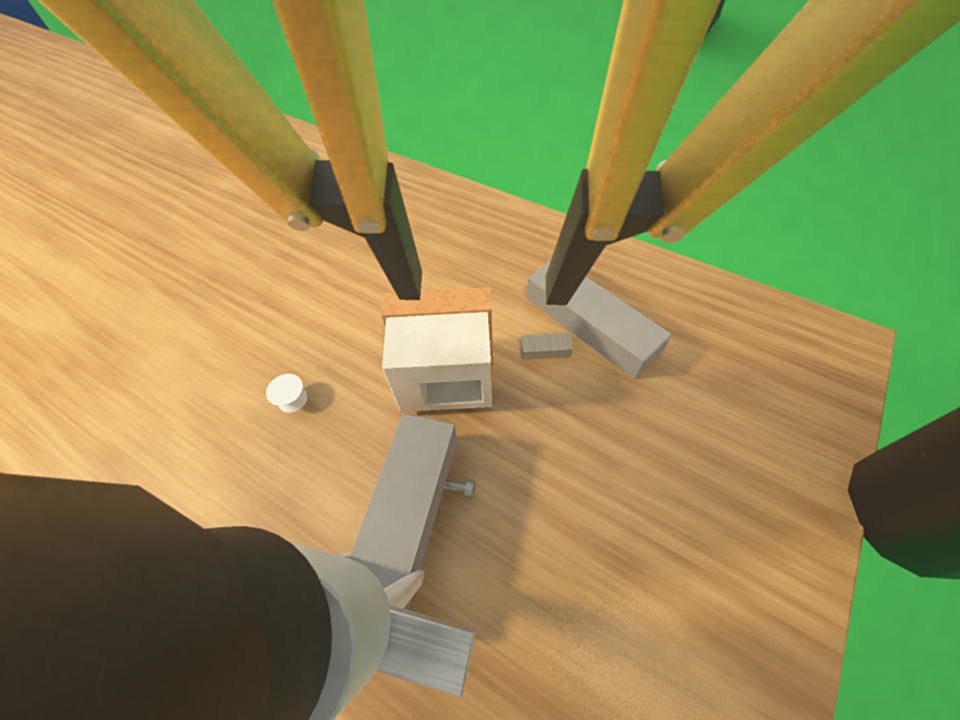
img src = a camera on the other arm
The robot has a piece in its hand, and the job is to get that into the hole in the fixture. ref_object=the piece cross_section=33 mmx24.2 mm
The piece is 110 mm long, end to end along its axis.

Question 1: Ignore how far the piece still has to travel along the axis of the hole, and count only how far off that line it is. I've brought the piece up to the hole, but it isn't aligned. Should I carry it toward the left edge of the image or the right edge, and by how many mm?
The right edge, 13.4 mm

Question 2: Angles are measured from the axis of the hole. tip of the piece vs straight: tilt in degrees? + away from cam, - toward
-2°

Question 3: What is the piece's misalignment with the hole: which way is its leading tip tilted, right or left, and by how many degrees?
Right, 16 degrees

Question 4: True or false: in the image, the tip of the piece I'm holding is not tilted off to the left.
True

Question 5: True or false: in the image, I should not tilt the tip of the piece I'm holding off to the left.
False

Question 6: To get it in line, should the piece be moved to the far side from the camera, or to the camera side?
To the camera side, 4.3 mm.

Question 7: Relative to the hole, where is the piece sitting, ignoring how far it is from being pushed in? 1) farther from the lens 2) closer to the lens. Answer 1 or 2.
1
